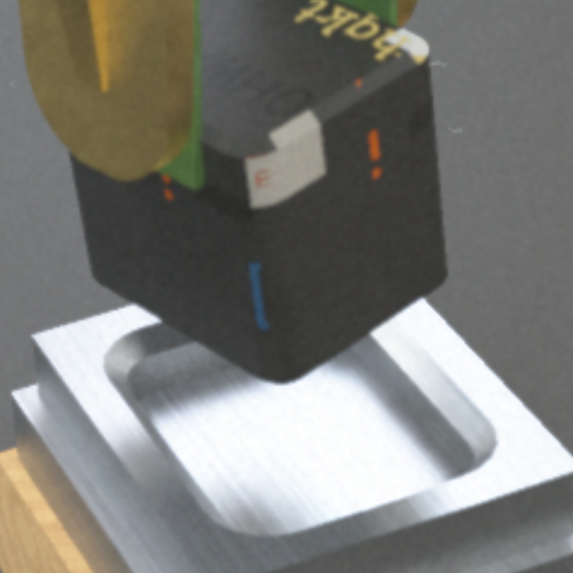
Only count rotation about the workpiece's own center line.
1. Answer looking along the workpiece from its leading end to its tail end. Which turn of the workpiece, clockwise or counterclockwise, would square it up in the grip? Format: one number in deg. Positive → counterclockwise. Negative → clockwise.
-5.3
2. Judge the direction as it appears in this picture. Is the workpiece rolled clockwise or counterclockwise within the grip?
Clockwise
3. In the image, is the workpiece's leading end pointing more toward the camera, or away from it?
Away
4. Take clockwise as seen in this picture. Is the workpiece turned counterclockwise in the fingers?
No
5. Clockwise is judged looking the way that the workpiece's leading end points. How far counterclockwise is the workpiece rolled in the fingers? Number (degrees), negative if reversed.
-5.3
